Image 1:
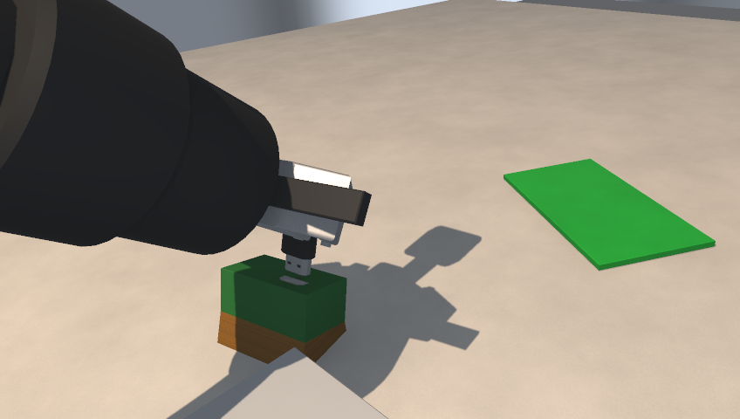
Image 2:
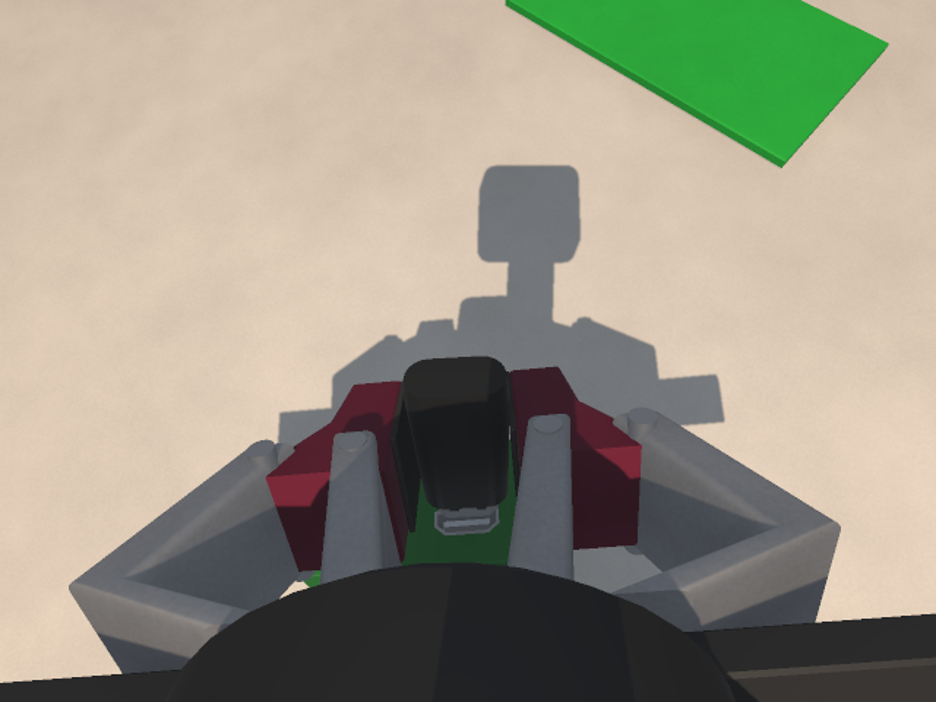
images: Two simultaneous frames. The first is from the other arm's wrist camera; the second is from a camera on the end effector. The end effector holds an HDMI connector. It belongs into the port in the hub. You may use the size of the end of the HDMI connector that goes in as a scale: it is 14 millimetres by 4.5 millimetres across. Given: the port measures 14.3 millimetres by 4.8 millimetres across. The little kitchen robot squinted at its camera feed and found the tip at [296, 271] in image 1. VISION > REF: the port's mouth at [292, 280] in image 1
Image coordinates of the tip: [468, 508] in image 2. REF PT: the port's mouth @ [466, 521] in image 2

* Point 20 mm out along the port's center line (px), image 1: [293, 242]
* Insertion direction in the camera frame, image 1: [-0.06, 0.97, 0.22]
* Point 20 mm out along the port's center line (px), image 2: [457, 485]
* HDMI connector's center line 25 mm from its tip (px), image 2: [462, 453]
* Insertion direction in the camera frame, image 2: [0.08, 0.62, 0.78]
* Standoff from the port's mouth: 5 mm
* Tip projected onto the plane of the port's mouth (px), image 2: [470, 515]
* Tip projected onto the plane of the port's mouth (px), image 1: [295, 280]

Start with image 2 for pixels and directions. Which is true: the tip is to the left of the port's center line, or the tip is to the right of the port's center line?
Right
